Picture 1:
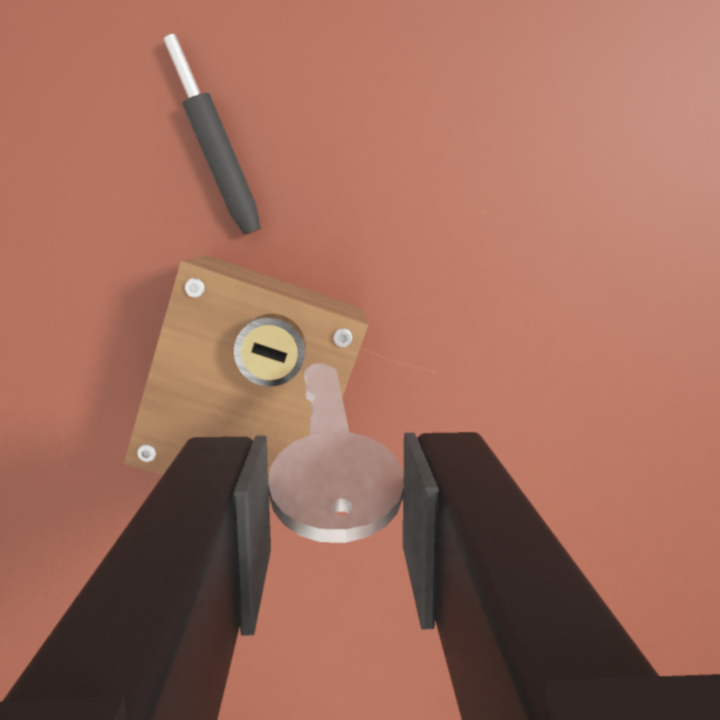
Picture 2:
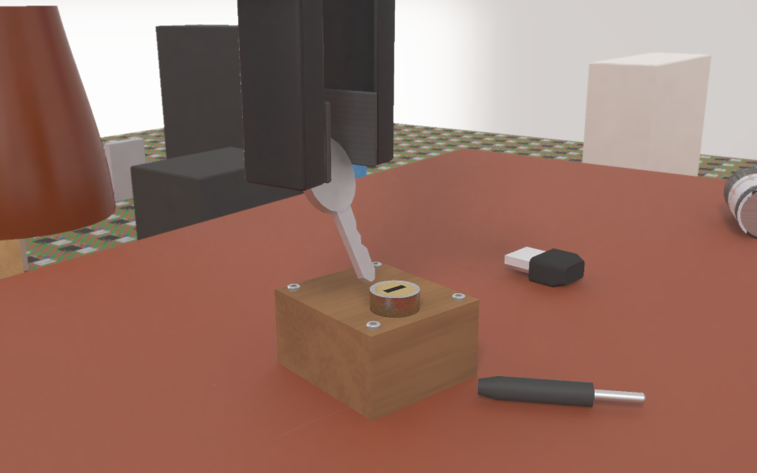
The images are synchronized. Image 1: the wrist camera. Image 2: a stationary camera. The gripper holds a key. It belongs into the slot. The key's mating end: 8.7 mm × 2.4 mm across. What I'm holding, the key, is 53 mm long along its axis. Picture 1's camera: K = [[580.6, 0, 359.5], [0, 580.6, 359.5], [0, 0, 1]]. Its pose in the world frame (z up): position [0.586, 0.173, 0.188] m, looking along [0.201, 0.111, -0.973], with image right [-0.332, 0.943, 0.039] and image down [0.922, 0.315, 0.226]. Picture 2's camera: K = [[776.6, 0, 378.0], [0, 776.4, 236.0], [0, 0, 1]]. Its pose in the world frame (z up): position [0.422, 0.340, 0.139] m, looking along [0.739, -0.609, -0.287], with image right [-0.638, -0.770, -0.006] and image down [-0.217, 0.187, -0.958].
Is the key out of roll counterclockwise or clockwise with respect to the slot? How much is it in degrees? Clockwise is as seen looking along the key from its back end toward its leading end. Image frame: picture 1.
counterclockwise, 20 degrees
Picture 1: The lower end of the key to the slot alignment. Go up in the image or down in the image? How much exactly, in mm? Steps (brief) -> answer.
Leading end at (317, 367), slot at (269, 352)
Gap along the axis ≈ 6.7 mm
Pushed straight in, it lands at (318, 361)
Its miss has a component of 9.2 px down in the image
Scale that way ≈ 3.72 px/mm
Offset = 9.2 / 3.72 = 2.5 mm
Answer: up, 2.5 mm
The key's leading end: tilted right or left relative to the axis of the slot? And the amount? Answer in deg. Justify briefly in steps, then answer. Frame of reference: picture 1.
Leading end at (317, 367)
50 mm back along its center line: (343, 522)
If it were straight, that would be at (308, 438)
The difference has a component of 33.2 px right
At about 5.73 px/mm, that's 33.2 / 5.73 = 5.8 mm
Its back end leans asin(5.8 / 50) = 7° that way, so its leading end points left
Answer: left, 7 degrees
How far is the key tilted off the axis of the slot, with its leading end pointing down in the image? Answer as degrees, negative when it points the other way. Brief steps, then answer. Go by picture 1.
Leading end at (317, 367)
50 mm back along its center line: (343, 522)
If it were straight, that would be at (308, 438)
The difference has a component of 92.8 px down in the image
At about 5.3 px/mm, that's 92.8 / 5.3 = 17.5 mm
Its back end leans asin(17.5 / 50) = 20° that way, so its leading end points up in the image
Answer: -20
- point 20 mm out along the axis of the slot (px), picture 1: (259, 371)
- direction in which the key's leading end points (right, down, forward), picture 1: [-0.15, -0.55, 0.82]
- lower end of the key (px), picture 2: (370, 280)
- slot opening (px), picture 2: (394, 288)
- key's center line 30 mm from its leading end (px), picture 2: (338, 202)
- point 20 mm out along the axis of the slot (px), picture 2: (394, 236)
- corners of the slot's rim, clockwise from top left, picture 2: (382, 290), (401, 285), (407, 287), (387, 293)
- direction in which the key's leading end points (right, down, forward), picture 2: [0.37, 0.91, 0.19]
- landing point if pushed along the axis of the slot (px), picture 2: (370, 298)
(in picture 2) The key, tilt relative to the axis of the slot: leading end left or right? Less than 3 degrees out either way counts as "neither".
right
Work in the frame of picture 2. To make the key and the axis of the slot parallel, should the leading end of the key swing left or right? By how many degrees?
left, 21 degrees
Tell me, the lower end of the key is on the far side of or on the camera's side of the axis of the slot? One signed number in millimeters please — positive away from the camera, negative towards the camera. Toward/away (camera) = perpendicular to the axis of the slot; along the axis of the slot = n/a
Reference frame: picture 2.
-9.7
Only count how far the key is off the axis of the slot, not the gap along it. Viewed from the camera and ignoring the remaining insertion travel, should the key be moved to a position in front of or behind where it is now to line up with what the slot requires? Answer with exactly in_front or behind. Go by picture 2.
behind
